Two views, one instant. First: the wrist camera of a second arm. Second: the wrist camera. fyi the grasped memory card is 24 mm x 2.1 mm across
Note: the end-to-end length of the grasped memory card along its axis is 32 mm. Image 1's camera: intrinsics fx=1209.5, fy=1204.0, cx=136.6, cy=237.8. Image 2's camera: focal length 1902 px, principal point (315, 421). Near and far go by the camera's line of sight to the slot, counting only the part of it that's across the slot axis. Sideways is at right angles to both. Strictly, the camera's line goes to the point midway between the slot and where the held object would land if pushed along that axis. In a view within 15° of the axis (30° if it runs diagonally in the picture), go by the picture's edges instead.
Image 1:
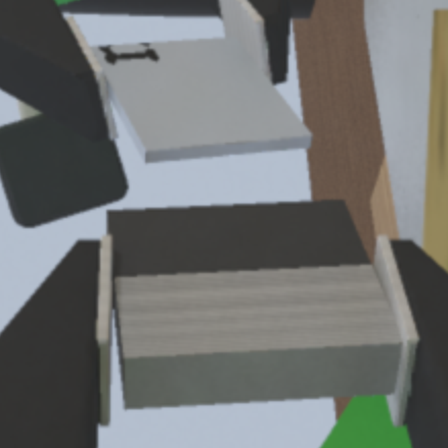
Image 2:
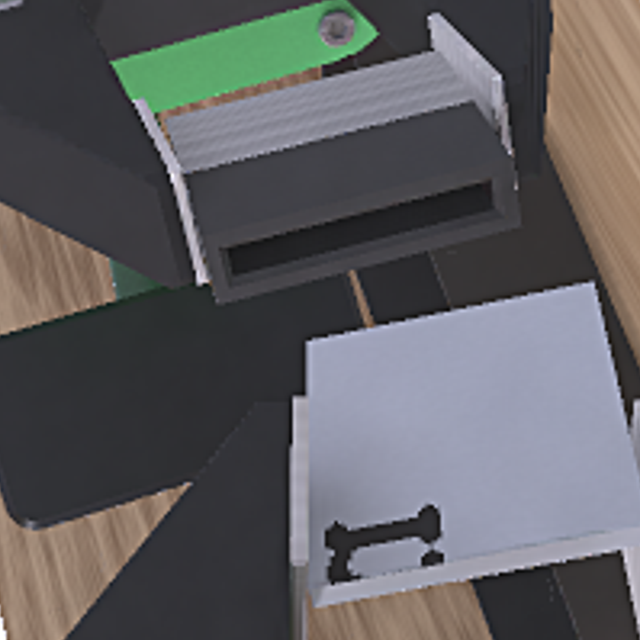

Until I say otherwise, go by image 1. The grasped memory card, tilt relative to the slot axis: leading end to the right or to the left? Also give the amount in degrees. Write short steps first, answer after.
Leading end at (230, 149)
30 mm back along its center line: (166, 52)
If it were straight, that would be at (201, 54)
The difference has a component of 33.9 px to the left
At about 6.43 px/mm, that's 33.9 / 6.43 = 5.3 mm
Its rear end leans asin(5.3 / 30) = 10° that way, so its leading end points to the right
Answer: right, 10 deg
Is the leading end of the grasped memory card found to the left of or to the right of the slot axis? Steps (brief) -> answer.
Leading end at (230, 149), slot at (224, 228)
Gap along the axis ≈ 19.0 mm
Pushed straight in, it lands at (253, 227)
Its miss has a component of 28.0 px to the right
Scale that way ≈ 8.15 px/mm
Offset = 28.0 / 8.15 = 3.4 mm
Answer: right
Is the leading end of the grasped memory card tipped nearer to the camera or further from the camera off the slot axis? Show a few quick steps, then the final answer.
Leading end at (230, 149)
30 mm back along its center line: (166, 52)
If it were straight, that would be at (201, 54)
The difference has a component of 12.9 px nearer to the camera
At about 5.76 px/mm, that's 12.9 / 5.76 = 2.2 mm
Its rear end leans asin(2.2 / 30) = 4° that way, so its leading end points further from the camera
Answer: further
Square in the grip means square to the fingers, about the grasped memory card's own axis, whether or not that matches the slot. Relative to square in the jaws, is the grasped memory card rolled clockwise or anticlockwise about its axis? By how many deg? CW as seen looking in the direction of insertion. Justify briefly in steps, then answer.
Across its leading end, its midline runs from (145, 157) to (311, 142)
Square in the fingers, that would run from (147, 176) to (312, 123)
So it's rolled about 15° anticlockwise
Answer: anticlockwise, 15 deg
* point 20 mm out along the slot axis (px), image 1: (203, 147)
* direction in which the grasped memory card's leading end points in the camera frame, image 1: [0.27, 0.56, -0.78]
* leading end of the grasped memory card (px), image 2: (451, 320)
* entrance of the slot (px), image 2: (363, 231)
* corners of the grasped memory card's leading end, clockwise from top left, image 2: (307, 339), (593, 280), (597, 301), (314, 360)
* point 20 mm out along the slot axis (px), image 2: (413, 336)
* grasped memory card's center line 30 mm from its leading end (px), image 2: (477, 548)
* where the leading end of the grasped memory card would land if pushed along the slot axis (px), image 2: (401, 222)
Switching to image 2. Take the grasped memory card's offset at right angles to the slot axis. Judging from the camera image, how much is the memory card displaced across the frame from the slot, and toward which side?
3.4 mm toward the right
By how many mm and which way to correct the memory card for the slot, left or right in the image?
3.4 mm left
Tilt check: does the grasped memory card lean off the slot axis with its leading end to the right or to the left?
right
